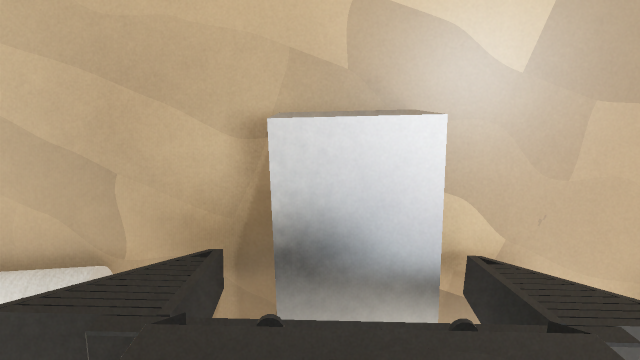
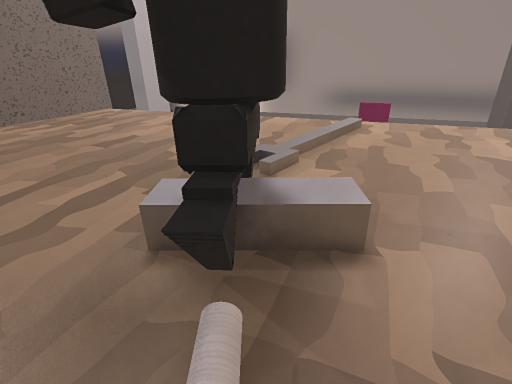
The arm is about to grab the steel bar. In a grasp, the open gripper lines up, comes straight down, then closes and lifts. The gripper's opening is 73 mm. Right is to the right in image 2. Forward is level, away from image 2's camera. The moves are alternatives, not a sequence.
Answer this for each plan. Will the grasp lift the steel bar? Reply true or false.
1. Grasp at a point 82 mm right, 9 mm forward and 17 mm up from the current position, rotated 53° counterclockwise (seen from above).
false
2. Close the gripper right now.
true
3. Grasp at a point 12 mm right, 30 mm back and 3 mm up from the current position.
false
